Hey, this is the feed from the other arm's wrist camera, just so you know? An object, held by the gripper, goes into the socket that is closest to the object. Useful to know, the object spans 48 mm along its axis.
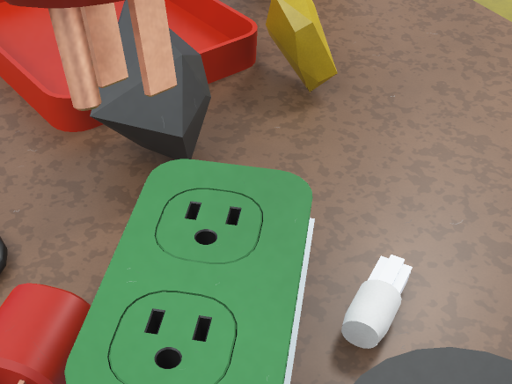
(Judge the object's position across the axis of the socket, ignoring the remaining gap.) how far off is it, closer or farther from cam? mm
farther, 2 mm
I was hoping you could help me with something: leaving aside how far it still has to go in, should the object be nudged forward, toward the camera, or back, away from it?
forward
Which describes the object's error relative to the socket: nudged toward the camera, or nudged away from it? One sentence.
It's nudged away from the camera.
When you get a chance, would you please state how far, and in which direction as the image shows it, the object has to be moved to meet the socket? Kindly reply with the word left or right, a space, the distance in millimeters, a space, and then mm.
right 6 mm
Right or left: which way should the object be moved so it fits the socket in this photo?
right
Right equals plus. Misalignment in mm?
-6 mm
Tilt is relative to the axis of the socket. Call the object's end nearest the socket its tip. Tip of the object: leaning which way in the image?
Right
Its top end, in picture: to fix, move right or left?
right
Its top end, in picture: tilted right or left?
left
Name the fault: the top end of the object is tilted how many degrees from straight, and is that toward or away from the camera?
13.9 degrees away from the camera
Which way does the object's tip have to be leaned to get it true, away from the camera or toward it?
Away
